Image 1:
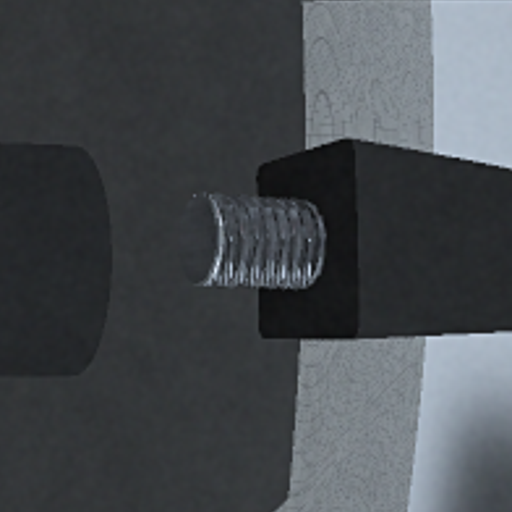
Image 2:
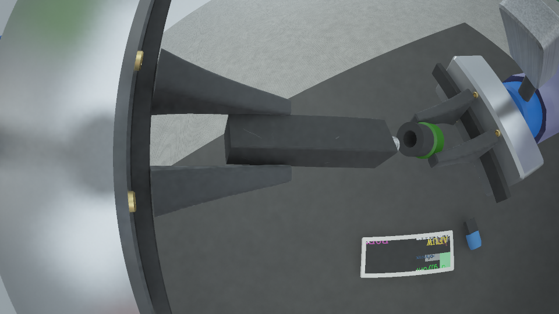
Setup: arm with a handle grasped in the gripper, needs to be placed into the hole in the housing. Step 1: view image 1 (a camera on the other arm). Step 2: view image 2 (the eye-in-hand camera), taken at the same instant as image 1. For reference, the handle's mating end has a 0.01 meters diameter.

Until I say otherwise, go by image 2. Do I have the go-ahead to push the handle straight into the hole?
No. Shift the handle 4 mm toward the top of the picture and 1 mm to the near side. Then guide it straight in.
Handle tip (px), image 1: [196, 239]
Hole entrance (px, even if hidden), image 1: [71, 260]
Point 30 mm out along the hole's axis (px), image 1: [332, 266]
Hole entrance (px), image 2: [409, 139]
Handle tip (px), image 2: [393, 144]
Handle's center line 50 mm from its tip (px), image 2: [323, 142]
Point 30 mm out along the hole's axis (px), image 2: [379, 136]
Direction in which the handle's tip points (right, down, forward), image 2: [0.92, 0.00, 0.38]
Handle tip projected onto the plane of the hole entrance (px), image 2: [407, 145]
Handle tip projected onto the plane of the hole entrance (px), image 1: [60, 235]

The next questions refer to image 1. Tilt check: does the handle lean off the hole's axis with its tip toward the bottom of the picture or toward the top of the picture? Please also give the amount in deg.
Up, 1 degree
